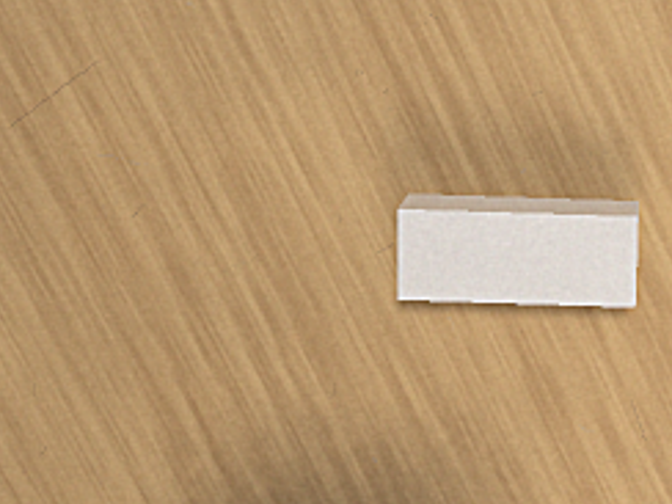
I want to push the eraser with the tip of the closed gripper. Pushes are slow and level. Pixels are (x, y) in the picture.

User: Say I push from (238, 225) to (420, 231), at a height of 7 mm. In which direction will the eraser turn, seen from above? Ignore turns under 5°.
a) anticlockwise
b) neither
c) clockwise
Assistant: b
